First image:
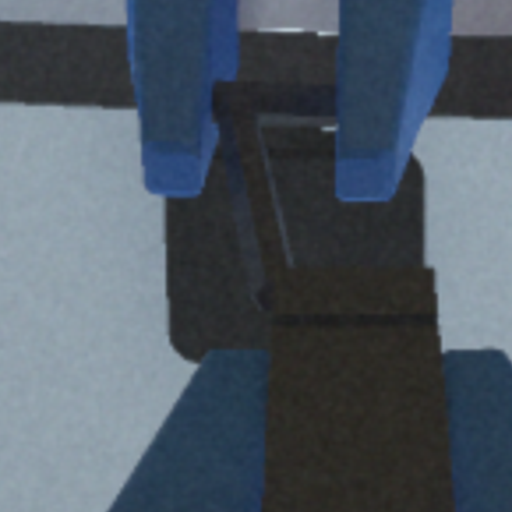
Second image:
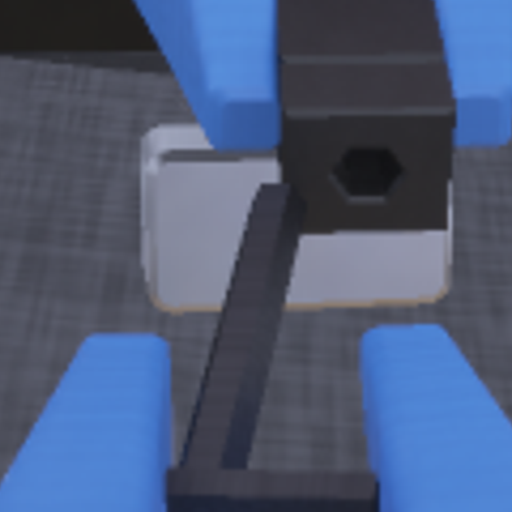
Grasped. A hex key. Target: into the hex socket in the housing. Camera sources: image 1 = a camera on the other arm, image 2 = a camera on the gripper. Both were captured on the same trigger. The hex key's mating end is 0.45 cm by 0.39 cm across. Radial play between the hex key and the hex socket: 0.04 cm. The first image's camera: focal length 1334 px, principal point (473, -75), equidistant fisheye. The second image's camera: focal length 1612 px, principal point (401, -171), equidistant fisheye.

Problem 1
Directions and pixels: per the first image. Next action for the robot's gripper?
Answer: Swing the hex key's rear end 11° to the right, pivoting on its tip. Turn it 9° clockwise, as seen from its rear end. Move the hex key 0.007 m to the right and 0.002 m further from the camera. Then guide it straight in.
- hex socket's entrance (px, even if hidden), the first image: (355, 317)
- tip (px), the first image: (276, 296)
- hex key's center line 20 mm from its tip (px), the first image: (247, 164)
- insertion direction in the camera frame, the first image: [0.08, 0.44, -0.90]
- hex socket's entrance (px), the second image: (368, 175)
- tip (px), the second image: (280, 201)
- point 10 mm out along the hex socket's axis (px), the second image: (378, 259)
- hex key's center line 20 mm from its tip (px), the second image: (235, 377)
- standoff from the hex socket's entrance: 0.001 m
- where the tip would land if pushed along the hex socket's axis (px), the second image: (280, 197)
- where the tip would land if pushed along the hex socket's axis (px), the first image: (275, 300)

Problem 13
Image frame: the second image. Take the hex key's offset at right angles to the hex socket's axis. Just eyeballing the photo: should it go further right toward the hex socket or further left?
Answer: It should go further right.

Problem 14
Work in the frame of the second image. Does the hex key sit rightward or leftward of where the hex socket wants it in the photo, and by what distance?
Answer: Leftward, 7 mm
